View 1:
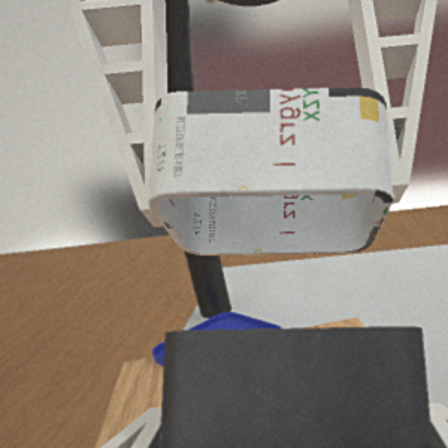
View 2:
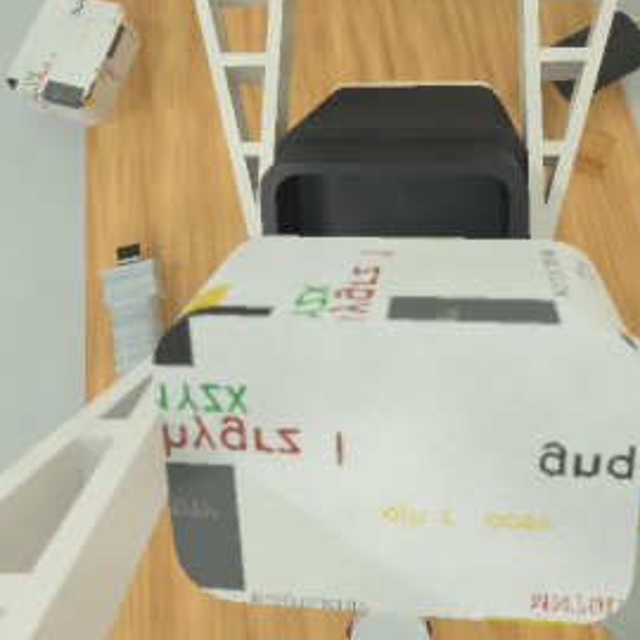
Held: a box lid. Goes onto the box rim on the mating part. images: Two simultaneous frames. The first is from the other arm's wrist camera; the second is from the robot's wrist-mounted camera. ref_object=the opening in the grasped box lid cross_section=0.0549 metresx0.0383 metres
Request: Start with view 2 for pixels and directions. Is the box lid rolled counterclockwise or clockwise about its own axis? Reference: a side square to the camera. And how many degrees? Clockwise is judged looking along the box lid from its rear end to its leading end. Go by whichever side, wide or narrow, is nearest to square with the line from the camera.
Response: Counterclockwise, 7°

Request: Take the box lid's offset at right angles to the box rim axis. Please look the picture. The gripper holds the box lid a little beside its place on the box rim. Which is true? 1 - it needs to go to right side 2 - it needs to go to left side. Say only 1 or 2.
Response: 2

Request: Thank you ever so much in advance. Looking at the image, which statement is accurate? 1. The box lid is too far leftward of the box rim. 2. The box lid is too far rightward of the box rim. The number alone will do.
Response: 2

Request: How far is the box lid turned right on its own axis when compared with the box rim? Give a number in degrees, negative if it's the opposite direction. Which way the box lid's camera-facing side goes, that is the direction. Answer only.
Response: 0

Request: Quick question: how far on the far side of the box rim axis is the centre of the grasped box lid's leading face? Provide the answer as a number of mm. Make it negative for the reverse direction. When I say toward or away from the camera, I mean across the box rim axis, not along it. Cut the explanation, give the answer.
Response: 5.6

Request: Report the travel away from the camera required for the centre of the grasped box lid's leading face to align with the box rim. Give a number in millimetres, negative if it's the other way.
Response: -5.6

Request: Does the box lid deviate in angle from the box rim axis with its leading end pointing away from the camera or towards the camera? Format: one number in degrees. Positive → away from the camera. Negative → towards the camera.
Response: -1

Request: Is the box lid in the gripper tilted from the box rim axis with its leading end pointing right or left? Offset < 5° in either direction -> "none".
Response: none

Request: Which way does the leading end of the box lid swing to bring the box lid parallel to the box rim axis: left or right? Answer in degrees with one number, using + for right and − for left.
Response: 0
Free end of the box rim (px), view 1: x=293, y=340
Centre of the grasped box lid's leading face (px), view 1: x=273, y=228
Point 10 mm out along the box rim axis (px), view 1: x=292, y=300
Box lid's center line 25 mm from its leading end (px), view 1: x=273, y=148
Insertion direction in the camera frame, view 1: [0.02, 0.97, -0.22]
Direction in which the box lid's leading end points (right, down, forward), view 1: [0.01, 0.97, -0.23]
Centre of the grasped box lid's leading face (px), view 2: x=407, y=361
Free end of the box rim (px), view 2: x=391, y=251
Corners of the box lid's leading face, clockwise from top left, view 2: x=218, y=234, x=603, y=240, x=587, y=482, x=239, y=464
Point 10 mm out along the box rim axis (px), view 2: x=387, y=270
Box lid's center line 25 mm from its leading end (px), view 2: x=394, y=466
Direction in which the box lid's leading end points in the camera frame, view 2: [0.10, -0.26, 0.96]
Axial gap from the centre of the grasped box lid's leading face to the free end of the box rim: 31.8 mm
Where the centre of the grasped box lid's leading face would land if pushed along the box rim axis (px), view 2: x=415, y=280
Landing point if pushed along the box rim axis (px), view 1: x=274, y=343

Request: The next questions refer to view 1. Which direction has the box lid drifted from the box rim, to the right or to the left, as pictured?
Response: It has drifted to the left.
